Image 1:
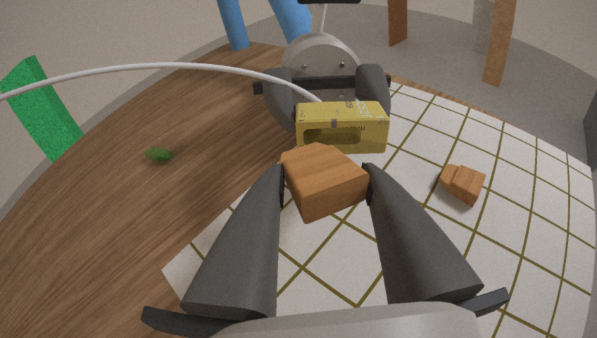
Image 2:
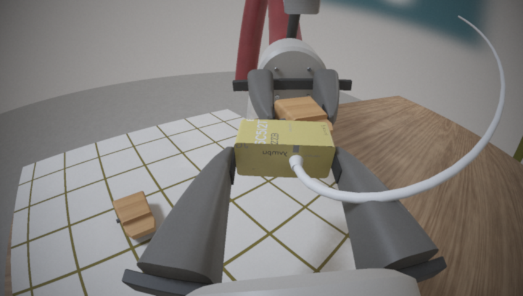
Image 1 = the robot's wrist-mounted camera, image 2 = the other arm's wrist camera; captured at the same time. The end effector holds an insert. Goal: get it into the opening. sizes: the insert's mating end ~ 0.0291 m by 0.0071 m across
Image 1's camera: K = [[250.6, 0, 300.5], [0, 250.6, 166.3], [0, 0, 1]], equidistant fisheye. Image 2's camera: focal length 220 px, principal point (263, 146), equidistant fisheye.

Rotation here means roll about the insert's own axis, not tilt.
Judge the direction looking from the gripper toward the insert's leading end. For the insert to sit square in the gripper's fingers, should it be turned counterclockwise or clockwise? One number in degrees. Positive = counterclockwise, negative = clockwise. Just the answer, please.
-5.1

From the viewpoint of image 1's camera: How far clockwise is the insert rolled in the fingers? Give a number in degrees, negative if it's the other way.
-5.1

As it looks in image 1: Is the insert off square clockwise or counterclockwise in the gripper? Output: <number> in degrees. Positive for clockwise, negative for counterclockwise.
-5.1
